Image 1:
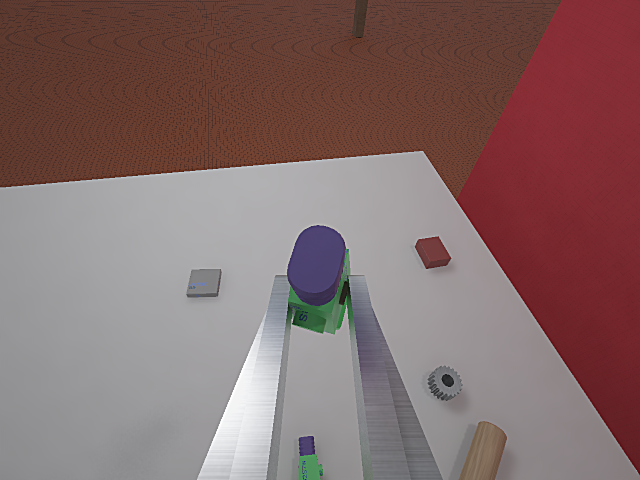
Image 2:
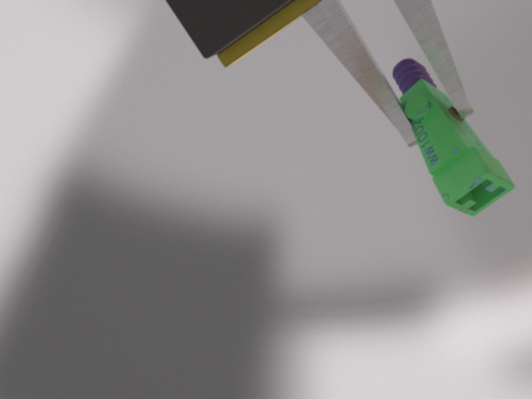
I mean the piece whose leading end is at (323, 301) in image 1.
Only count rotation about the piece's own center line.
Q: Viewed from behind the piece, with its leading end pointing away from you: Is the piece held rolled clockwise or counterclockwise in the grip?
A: clockwise

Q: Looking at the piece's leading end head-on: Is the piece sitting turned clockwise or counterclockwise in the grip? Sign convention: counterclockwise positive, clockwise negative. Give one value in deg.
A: 16
